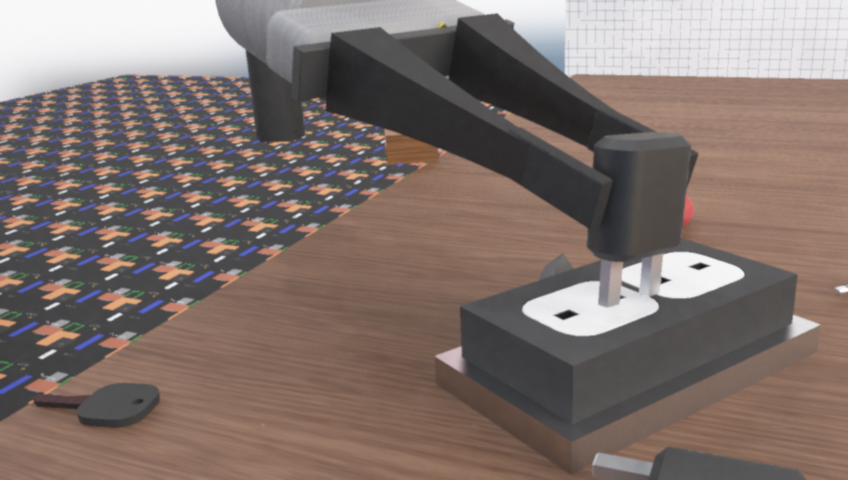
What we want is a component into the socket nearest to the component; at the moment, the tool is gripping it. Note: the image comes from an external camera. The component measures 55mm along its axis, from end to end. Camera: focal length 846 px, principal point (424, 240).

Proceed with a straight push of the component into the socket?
No. Swing the component's upper end 3.0 degrees left and 6.5 degrees towards the camera, pivoting on its bottom. Turn it 5.2 degrees clockwise, as seen from its upper end. Shift the component 13 mm left. Then slide it straight in.
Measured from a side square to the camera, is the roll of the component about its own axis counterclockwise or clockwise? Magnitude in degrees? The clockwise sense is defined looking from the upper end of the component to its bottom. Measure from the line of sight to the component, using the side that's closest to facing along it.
Clockwise, 35.8 degrees
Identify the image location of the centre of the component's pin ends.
(629, 300)
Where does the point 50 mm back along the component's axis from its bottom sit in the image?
(642, 152)
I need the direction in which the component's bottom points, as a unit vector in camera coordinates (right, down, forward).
[-0.03, 0.97, 0.24]
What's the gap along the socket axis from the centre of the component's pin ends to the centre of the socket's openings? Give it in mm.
3 mm
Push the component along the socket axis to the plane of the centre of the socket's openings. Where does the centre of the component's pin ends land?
(629, 307)
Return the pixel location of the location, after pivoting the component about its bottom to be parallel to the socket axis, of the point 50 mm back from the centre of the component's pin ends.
(634, 155)
